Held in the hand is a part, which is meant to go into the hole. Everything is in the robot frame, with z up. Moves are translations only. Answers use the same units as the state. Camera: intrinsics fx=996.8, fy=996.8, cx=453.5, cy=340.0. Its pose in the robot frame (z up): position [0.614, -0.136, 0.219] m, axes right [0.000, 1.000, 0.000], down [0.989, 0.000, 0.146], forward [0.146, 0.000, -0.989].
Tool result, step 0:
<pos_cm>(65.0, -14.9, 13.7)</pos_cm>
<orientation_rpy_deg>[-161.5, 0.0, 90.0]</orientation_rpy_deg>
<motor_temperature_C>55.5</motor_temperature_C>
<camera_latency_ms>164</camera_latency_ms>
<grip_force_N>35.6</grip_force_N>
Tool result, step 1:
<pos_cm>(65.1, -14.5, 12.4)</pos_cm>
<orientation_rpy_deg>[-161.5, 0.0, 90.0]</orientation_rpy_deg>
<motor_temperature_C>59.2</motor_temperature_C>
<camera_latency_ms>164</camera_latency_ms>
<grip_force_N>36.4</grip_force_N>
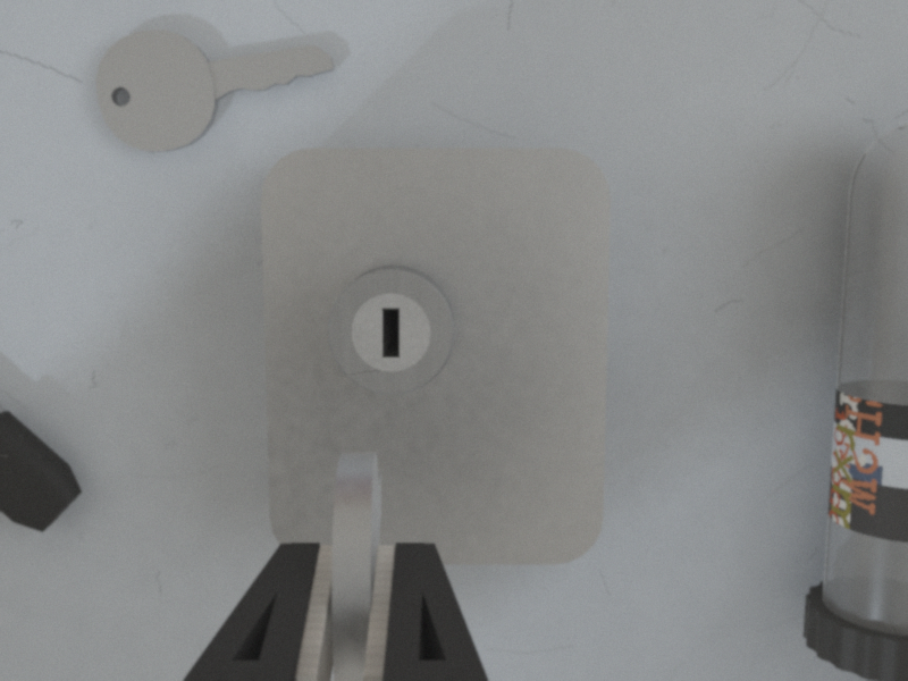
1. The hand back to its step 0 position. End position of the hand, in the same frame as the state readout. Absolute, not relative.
(65.0, -14.9, 13.7)

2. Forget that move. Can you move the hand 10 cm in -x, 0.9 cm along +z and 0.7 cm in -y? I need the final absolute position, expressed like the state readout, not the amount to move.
(55.1, -15.2, 13.3)
